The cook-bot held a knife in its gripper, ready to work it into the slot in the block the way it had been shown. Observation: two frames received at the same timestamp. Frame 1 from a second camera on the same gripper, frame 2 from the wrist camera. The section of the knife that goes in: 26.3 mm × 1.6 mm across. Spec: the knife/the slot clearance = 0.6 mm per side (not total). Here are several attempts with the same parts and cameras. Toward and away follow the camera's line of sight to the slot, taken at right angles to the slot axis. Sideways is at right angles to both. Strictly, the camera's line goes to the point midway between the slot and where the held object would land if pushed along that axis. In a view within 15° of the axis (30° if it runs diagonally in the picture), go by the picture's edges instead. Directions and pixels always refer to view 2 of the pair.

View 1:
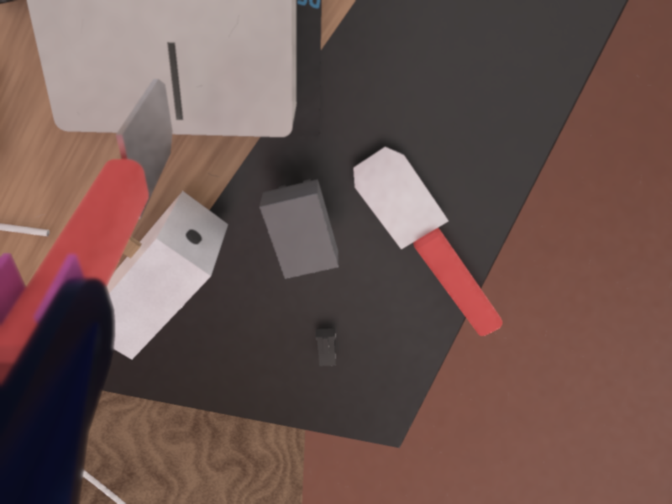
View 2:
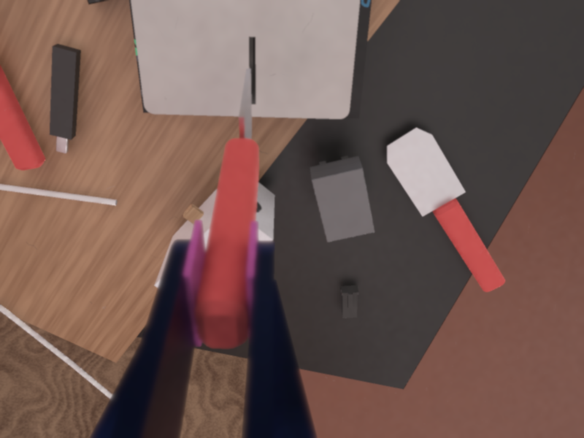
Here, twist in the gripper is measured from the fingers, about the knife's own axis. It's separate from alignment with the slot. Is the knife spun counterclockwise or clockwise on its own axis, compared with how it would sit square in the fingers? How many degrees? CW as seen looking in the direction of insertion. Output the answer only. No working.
0°
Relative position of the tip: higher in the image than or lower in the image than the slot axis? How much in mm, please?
lower, 5.5 mm
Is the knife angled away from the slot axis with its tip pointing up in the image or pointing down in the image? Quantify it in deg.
up, 7°
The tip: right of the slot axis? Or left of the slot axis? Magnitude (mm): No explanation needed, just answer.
left, 0.3 mm
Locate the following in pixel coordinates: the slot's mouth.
(252, 71)
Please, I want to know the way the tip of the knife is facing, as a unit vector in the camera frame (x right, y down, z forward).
[-0.02, -0.61, 0.79]

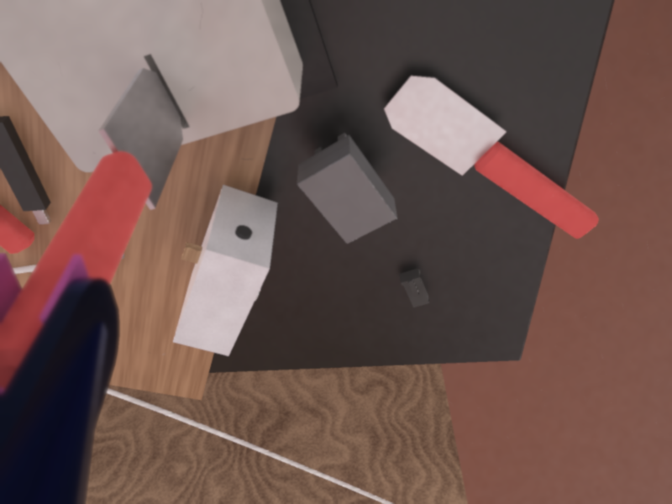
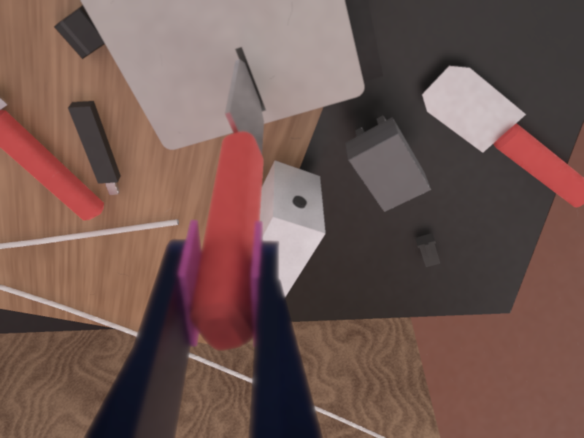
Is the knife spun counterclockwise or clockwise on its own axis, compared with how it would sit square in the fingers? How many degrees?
counterclockwise, 19°
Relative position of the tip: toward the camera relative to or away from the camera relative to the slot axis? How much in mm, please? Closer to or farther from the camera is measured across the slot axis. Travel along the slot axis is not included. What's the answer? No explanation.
away, 0.3 mm
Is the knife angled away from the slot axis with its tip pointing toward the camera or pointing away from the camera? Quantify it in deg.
0°
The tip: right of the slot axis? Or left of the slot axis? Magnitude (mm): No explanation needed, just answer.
right, 0.2 mm
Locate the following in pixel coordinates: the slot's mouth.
(251, 81)
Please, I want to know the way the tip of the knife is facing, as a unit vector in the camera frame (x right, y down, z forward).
[-0.01, -0.65, 0.76]

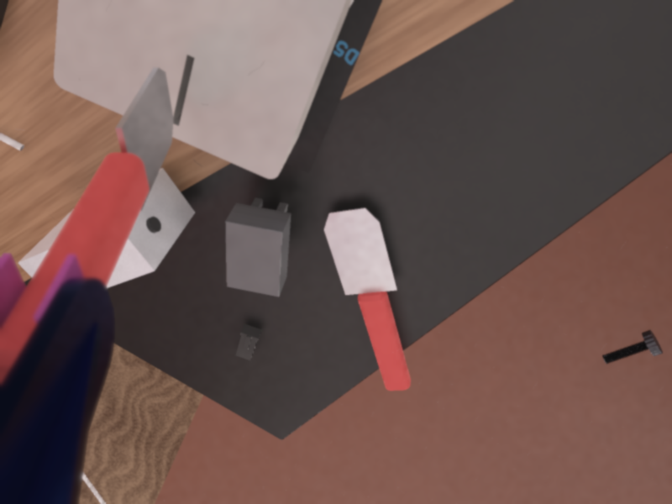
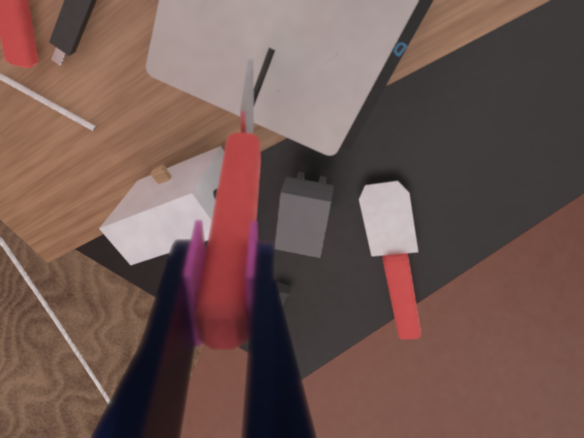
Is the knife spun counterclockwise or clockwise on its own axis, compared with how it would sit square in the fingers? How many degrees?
0°
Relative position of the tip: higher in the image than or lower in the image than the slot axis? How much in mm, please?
higher, 1.6 mm
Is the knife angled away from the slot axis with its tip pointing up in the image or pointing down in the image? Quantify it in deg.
up, 3°
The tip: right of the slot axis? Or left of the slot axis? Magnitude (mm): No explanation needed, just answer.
left, 1.2 mm
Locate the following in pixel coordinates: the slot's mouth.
(260, 79)
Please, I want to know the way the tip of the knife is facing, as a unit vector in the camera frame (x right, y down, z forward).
[-0.01, -0.64, 0.77]

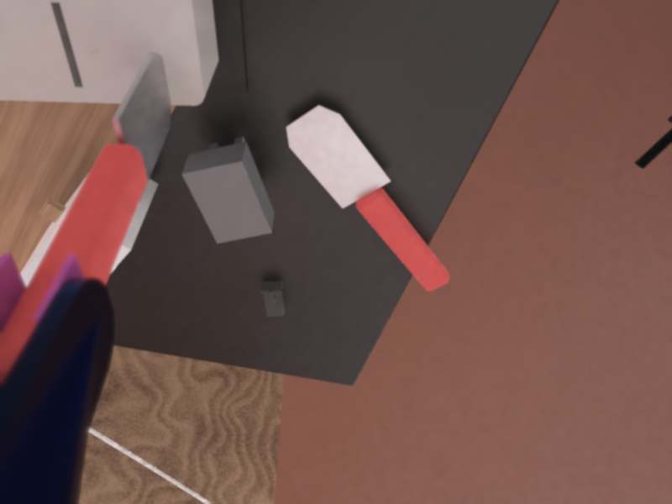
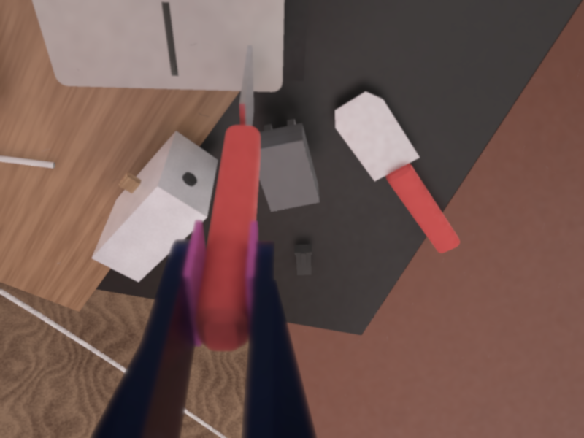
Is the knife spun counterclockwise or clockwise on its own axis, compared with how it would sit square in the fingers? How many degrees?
0°
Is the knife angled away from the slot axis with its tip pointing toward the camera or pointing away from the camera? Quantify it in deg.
toward, 2°
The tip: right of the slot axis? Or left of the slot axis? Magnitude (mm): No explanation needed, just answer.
right, 31.5 mm
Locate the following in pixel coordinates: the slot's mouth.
(170, 40)
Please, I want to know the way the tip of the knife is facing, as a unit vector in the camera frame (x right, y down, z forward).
[-0.01, -0.69, 0.73]

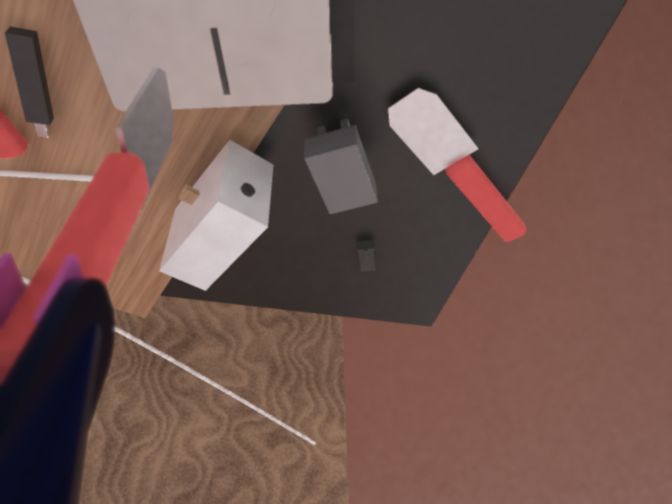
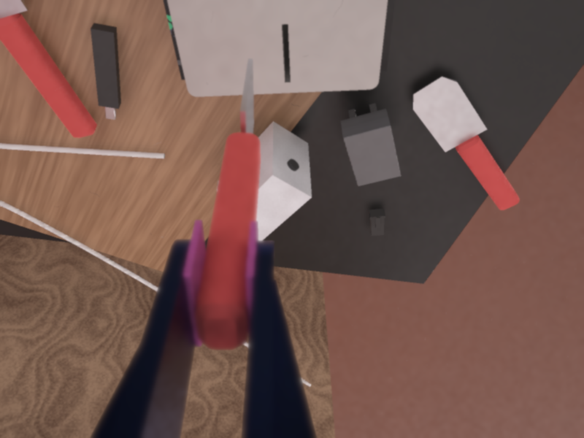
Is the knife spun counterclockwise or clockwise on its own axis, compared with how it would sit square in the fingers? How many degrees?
0°
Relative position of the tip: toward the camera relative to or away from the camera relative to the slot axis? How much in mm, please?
toward, 2.9 mm
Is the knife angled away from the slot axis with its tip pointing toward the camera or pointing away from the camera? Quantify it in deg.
away, 7°
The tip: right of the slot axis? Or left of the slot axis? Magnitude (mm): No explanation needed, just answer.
left, 13.7 mm
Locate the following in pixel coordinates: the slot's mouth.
(286, 54)
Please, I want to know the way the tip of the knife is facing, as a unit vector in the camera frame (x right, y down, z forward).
[-0.01, -0.64, 0.77]

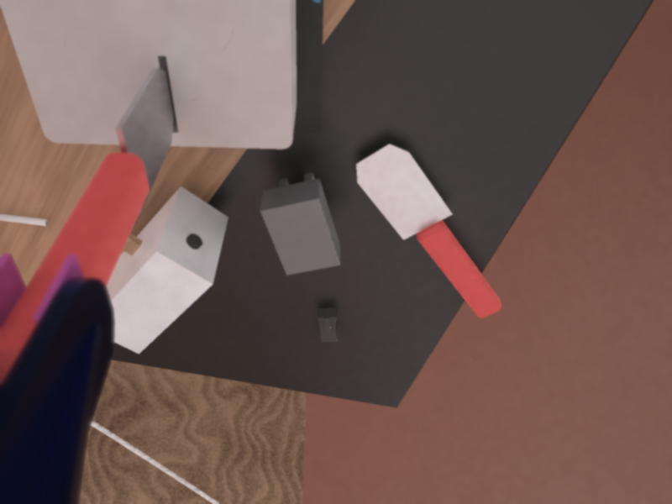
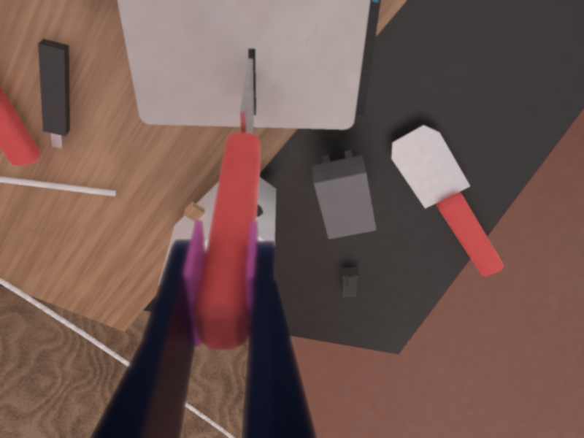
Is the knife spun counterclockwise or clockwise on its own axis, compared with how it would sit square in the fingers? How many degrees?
0°
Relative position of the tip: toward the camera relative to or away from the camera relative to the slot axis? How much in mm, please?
0.0 mm
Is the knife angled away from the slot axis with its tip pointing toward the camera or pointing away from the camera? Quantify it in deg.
0°
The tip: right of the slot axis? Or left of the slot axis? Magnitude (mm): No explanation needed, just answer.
0.0 mm
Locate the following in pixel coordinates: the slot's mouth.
(252, 83)
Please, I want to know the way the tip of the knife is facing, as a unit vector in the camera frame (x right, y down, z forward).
[-0.01, -0.64, 0.77]
